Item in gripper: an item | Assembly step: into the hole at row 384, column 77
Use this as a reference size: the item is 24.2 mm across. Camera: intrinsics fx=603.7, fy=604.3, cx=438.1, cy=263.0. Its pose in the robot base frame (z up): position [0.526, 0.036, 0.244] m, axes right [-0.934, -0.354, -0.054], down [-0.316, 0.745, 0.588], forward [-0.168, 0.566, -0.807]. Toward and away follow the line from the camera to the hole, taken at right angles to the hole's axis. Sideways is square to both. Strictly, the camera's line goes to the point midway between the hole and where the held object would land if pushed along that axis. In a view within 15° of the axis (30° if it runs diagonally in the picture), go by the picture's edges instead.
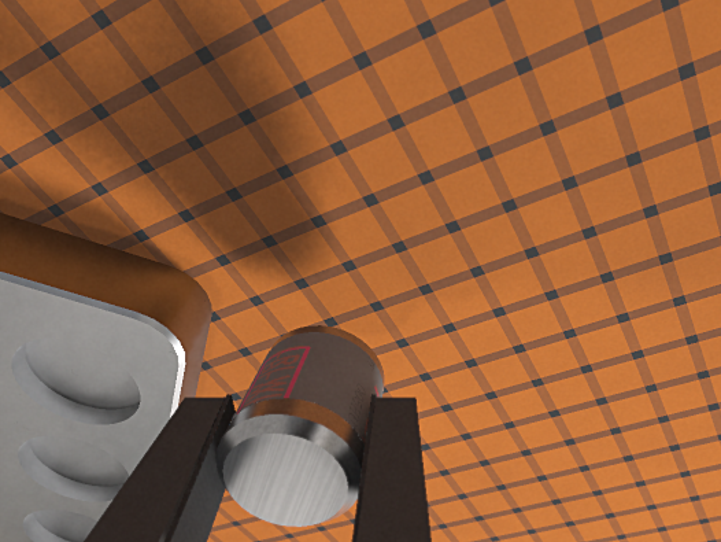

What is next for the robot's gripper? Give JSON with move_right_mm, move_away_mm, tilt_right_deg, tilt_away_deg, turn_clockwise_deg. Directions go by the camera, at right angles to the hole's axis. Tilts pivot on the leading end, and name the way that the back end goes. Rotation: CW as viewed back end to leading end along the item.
{"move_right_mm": -44.3, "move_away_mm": 36.9, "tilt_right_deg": 5, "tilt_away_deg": 8, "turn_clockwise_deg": 0}
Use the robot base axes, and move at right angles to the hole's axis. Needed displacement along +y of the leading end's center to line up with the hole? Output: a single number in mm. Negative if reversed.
28.9
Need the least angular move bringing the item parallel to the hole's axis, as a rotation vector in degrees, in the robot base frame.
[-9, -4, 0]
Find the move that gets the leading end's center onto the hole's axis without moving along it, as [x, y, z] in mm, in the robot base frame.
[49.9, 28.9, 0.0]
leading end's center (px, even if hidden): x=327, y=370
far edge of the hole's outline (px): x=65, y=418
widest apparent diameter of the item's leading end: 99 px
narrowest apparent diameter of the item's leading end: 79 px
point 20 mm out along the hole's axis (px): x=21, y=461
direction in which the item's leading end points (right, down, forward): [0.06, -0.44, 0.89]
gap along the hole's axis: 1.8 mm
